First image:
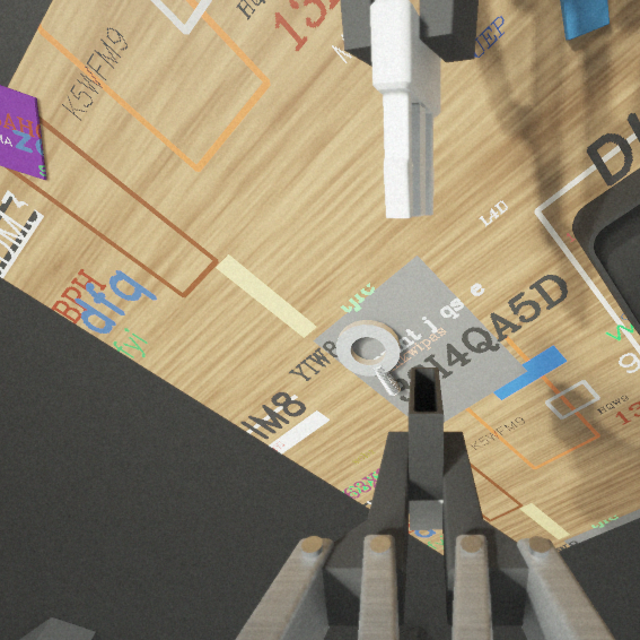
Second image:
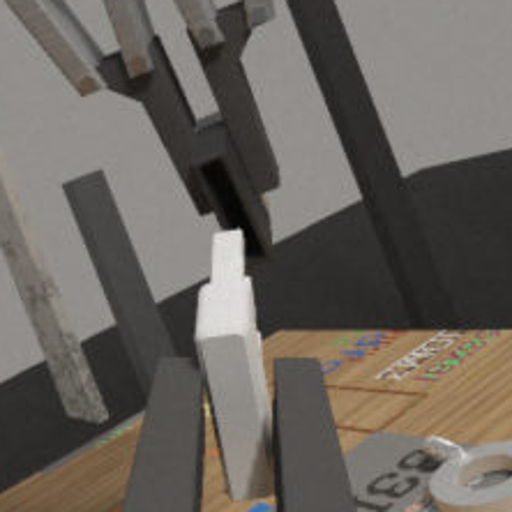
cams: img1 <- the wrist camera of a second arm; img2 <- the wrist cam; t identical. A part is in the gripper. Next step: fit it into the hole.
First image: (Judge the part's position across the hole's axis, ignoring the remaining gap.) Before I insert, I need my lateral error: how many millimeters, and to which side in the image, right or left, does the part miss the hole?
3.4 mm, left
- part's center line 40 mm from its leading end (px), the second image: [238, 411]
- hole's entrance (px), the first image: [425, 387]
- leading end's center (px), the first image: [412, 216]
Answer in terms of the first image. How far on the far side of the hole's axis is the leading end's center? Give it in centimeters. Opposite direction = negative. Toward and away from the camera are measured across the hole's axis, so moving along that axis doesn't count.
-0.45
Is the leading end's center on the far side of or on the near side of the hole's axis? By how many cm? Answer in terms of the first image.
near side, 0.45 cm
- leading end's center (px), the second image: [238, 290]
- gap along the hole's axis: 5.11 cm
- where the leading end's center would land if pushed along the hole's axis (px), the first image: [414, 394]
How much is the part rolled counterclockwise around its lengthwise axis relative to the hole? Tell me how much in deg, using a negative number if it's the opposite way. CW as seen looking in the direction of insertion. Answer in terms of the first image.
-13.7
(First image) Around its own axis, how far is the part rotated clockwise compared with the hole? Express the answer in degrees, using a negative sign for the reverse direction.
13.7
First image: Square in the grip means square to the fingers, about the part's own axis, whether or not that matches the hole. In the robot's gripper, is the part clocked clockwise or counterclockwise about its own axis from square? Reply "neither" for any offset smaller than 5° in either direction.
counterclockwise
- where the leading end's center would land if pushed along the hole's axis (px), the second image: [238, 193]
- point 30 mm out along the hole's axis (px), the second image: [232, 266]
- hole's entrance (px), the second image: [232, 212]
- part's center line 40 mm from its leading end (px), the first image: [410, 40]
